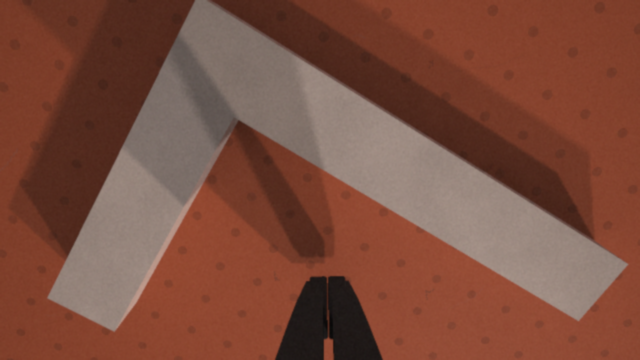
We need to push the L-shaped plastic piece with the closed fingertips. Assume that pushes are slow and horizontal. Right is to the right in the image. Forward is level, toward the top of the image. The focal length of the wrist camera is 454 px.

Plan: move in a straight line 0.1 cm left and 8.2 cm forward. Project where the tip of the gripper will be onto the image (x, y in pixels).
[324, 25]

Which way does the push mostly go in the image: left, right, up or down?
up

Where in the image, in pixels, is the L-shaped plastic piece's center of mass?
[309, 179]

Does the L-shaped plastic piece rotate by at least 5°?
Yes.
